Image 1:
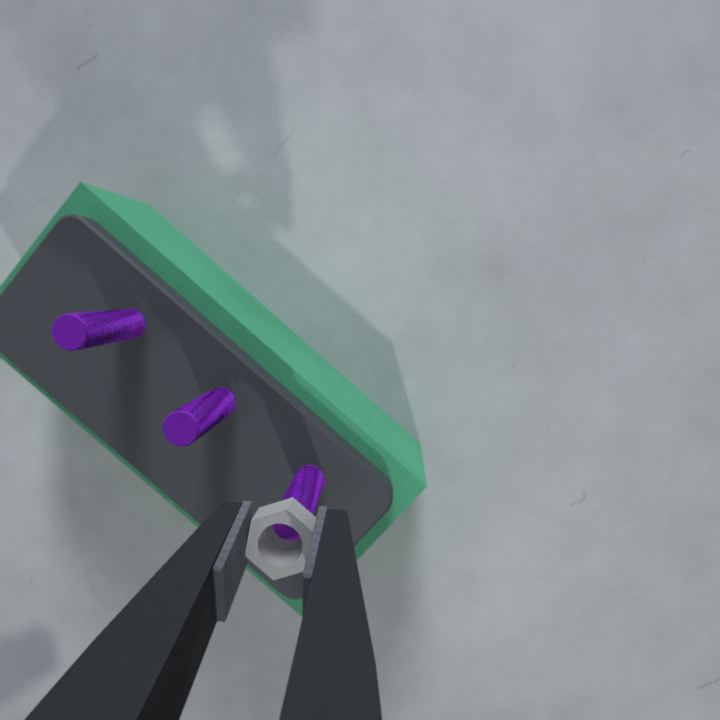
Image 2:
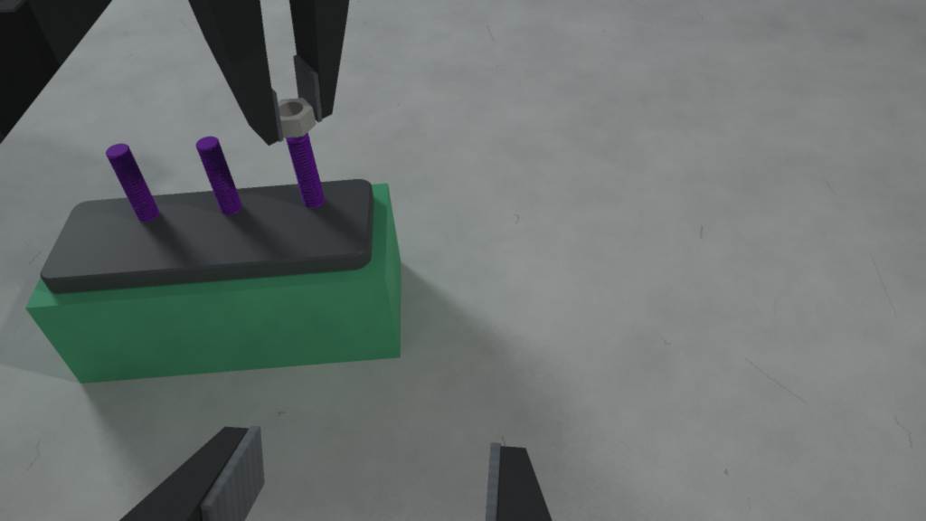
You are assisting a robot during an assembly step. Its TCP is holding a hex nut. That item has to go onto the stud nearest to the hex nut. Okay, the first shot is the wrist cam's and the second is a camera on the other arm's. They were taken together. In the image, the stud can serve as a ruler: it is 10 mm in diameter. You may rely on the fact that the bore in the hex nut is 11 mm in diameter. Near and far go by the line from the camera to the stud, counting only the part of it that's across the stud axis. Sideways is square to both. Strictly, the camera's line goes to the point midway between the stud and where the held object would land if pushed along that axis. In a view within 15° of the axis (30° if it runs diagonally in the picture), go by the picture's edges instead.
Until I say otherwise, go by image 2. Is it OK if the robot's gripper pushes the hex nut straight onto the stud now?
Yes. It's lined up and straight, so guide it straight on.
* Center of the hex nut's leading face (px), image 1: (286, 530)
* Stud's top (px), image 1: (289, 524)
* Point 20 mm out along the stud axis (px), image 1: (274, 558)
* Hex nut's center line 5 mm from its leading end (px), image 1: (282, 539)
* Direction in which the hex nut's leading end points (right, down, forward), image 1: [0.06, -0.12, 0.99]
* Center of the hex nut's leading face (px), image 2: (294, 126)
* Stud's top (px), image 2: (296, 135)
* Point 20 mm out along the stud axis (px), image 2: (285, 94)
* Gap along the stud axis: 4 mm
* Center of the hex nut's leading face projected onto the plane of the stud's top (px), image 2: (296, 135)
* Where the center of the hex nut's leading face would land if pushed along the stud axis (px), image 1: (289, 524)
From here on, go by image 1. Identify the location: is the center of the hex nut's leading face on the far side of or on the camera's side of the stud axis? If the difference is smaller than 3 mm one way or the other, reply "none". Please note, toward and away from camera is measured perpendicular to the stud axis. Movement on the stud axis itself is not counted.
none
